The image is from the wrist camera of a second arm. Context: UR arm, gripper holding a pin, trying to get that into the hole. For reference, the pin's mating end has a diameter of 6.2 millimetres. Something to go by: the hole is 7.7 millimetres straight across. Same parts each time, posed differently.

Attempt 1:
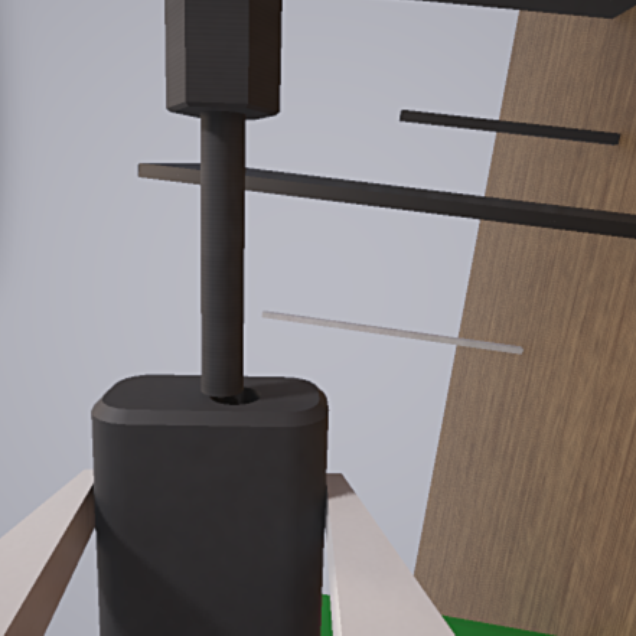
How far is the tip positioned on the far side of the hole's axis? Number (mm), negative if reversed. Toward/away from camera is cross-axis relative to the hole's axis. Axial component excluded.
0

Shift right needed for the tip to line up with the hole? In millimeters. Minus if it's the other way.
+2

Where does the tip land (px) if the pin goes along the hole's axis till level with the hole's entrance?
[222, 396]

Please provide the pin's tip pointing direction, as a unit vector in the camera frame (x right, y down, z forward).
[-0.03, 0.99, 0.17]

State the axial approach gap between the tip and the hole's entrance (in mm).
1 mm

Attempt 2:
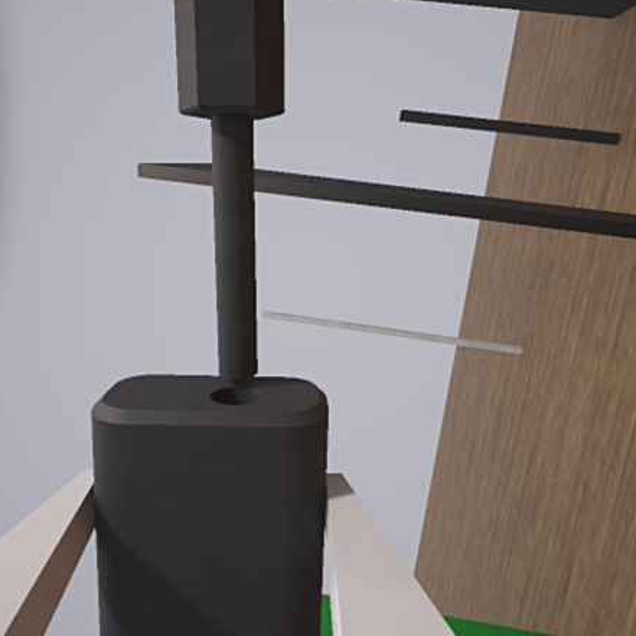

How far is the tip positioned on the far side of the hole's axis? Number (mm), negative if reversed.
+6

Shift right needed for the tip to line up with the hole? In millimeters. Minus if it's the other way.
0

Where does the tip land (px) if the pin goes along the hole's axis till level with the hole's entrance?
[238, 382]

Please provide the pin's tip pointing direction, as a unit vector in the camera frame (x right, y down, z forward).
[0.00, 0.98, 0.18]

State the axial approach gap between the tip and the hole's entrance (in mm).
2 mm

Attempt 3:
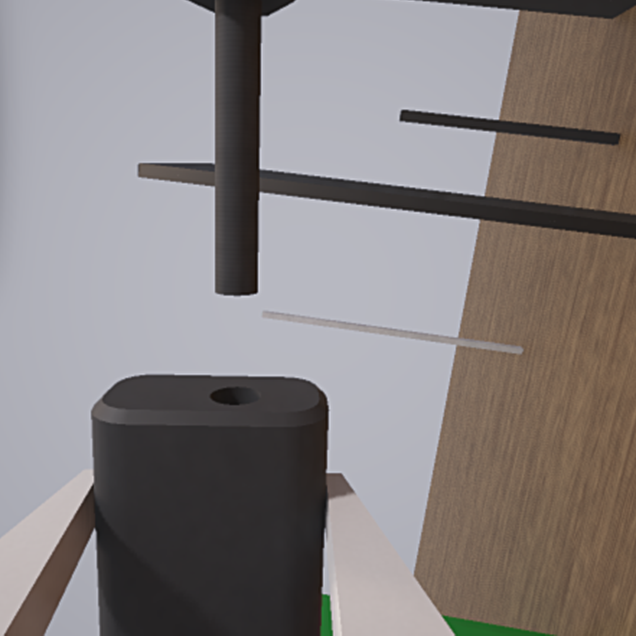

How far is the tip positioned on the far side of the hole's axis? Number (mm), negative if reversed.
0

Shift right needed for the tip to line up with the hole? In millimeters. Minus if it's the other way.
0

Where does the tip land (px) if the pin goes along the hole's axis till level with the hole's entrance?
[235, 395]

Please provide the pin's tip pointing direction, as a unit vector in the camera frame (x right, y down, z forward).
[-0.03, 0.99, 0.17]

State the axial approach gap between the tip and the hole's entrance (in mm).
16 mm

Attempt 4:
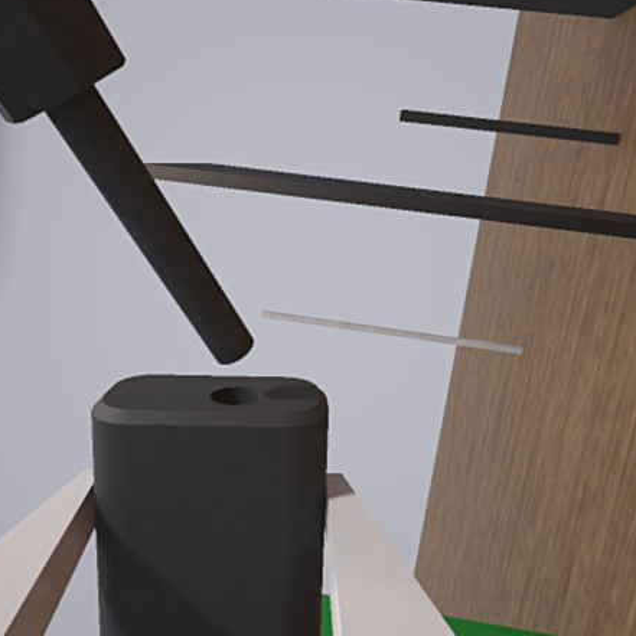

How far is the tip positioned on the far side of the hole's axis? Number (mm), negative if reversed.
-1

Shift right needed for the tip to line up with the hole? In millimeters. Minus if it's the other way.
0

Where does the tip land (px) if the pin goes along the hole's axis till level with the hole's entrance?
[234, 398]

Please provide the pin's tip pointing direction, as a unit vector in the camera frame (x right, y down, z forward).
[0.41, 0.77, 0.49]

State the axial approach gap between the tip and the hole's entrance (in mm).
7 mm

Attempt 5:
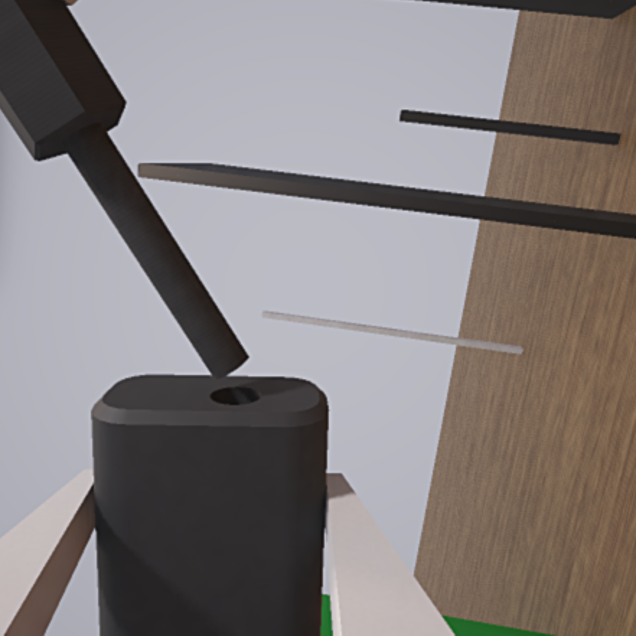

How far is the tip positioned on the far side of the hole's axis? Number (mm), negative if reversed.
+2

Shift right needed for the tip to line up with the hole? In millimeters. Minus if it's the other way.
+1

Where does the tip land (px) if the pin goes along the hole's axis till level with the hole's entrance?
[231, 392]

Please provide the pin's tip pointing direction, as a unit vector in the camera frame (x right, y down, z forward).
[0.51, 0.85, 0.17]

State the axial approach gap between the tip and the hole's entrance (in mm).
4 mm

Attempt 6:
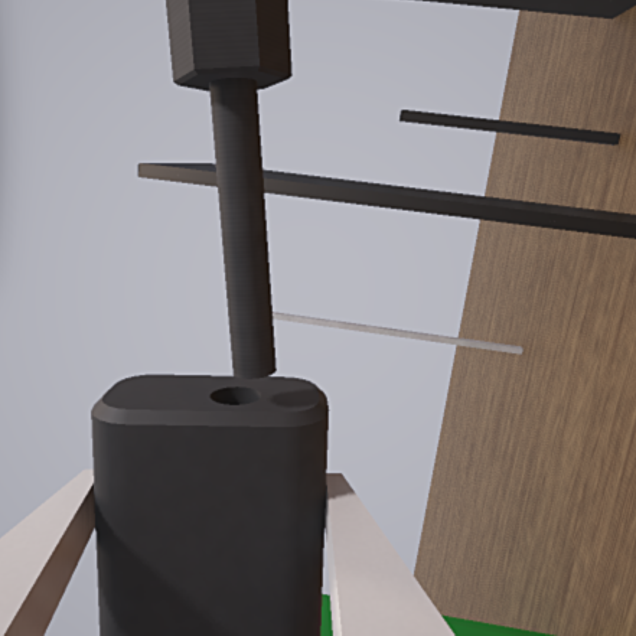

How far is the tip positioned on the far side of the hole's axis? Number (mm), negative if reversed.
-4

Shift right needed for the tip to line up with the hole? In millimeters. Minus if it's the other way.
-3

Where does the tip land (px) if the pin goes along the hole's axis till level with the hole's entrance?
[254, 404]

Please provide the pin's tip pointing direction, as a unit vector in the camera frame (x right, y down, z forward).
[0.06, 0.98, 0.17]

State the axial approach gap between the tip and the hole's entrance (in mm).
5 mm

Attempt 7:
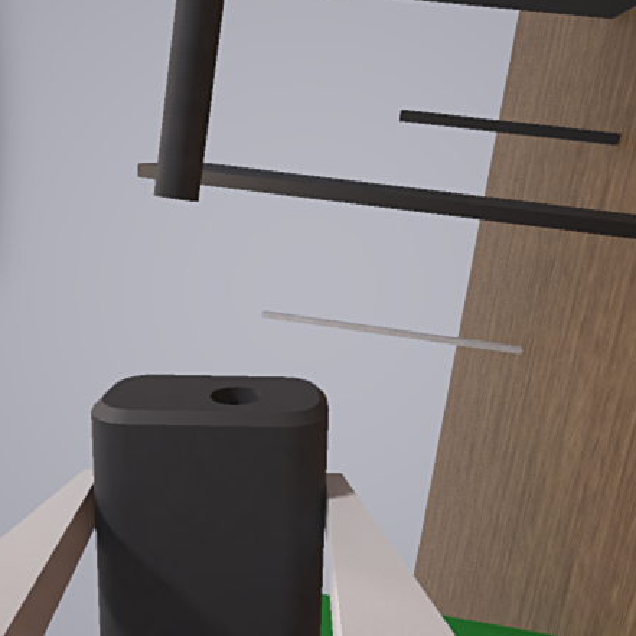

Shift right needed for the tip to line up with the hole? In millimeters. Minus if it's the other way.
+8

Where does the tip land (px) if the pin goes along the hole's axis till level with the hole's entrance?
[178, 394]

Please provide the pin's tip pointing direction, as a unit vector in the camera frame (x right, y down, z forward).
[-0.16, 0.97, 0.17]

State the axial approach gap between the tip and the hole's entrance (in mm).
29 mm

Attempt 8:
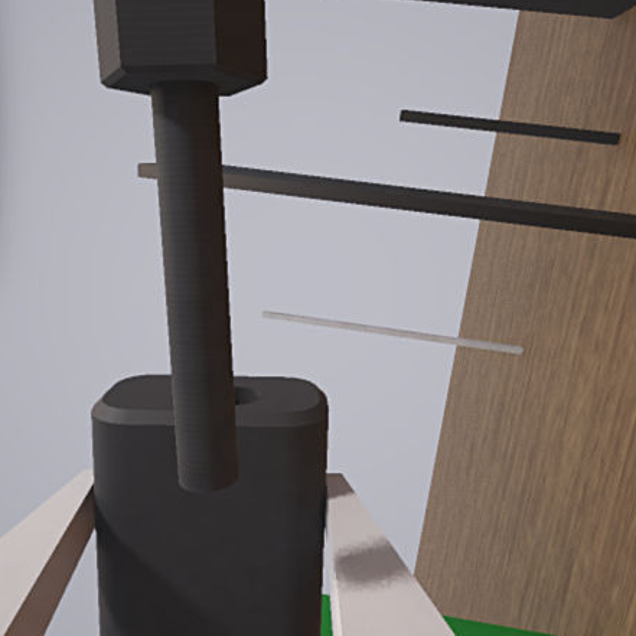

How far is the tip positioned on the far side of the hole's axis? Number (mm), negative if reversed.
-25

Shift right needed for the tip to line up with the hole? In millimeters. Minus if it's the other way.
+3

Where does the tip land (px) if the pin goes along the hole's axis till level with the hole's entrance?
[209, 480]

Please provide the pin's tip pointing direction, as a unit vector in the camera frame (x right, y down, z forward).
[0.03, 0.98, 0.17]

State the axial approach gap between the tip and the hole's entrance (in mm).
0 mm
